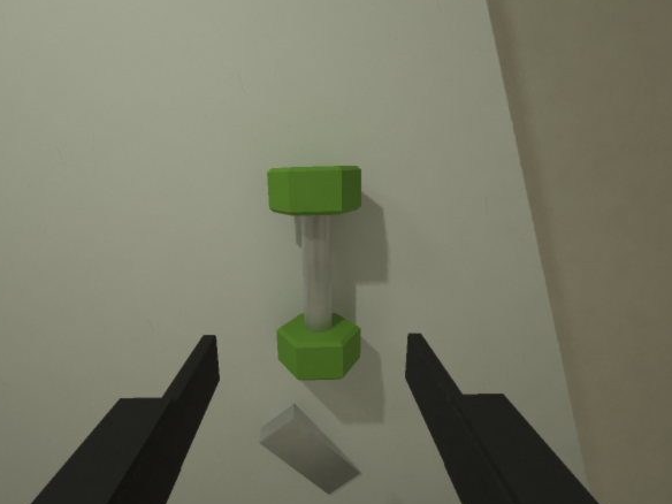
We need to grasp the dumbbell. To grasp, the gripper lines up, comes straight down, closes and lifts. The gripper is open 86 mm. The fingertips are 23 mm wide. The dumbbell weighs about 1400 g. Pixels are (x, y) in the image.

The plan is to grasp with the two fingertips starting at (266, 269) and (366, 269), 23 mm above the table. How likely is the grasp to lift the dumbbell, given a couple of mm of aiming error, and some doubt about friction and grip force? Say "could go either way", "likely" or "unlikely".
likely
